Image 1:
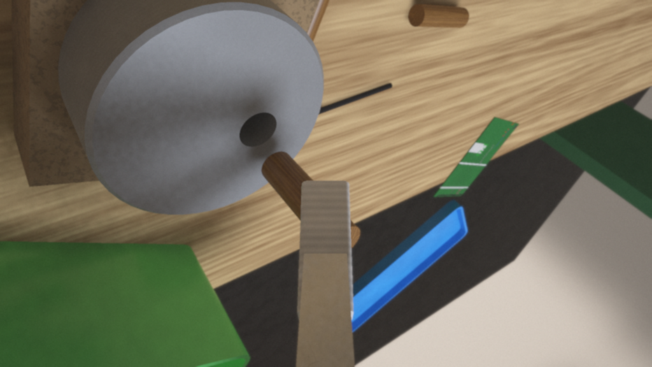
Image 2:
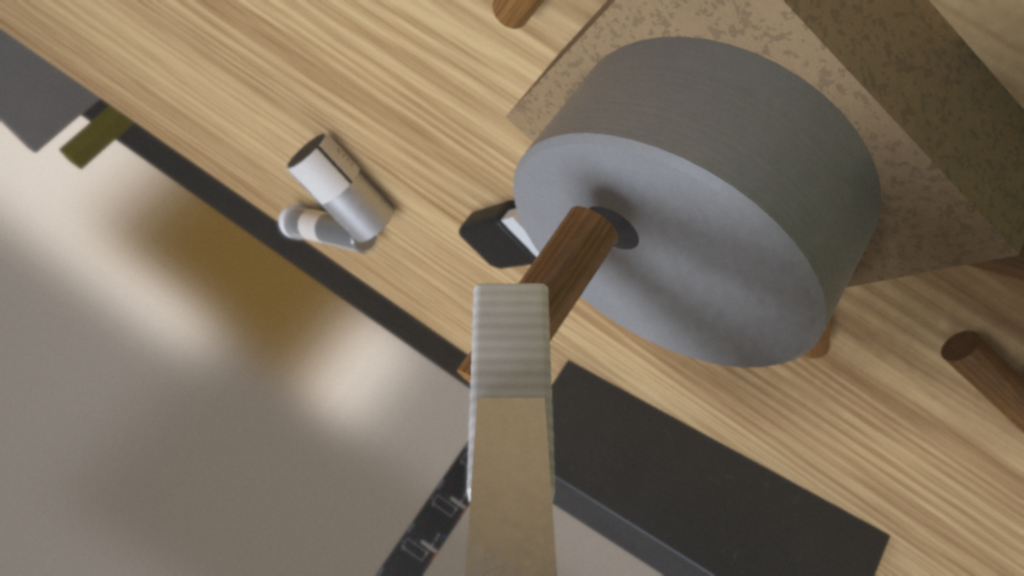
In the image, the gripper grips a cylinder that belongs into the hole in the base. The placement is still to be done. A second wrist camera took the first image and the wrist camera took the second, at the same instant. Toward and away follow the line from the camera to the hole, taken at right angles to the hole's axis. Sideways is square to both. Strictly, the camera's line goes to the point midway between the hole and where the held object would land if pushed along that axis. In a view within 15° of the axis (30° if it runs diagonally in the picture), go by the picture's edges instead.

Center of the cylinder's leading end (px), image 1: (276, 165)
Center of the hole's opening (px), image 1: (258, 130)
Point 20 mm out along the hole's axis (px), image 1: (293, 172)
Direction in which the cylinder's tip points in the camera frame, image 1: [-0.56, -0.57, 0.60]
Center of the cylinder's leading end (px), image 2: (594, 224)
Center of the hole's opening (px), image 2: (611, 228)
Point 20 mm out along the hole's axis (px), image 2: (557, 305)
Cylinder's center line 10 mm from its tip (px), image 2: (564, 267)
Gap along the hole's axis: 7 mm
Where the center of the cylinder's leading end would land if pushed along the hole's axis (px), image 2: (613, 197)
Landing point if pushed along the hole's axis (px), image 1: (265, 151)

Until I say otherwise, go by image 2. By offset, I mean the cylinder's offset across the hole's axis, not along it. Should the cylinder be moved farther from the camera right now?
Yes

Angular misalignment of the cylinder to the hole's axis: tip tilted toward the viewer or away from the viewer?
Toward

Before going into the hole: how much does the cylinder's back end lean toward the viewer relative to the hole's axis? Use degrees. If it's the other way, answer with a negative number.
-6
